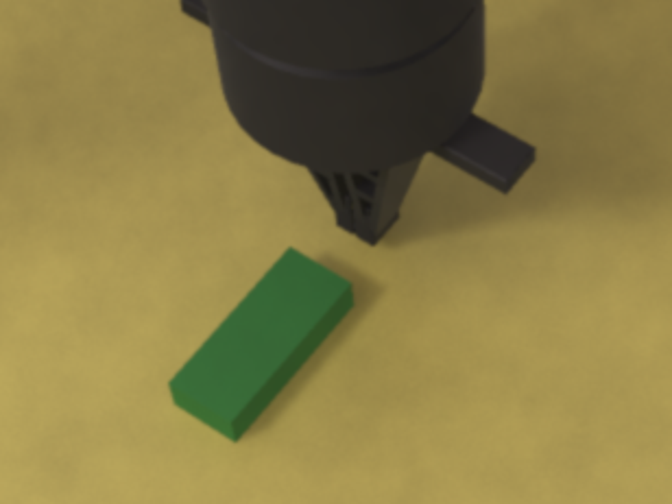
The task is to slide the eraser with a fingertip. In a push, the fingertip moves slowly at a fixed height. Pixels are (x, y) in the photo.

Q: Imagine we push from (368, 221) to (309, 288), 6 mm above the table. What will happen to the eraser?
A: It slides along with almost no turn.
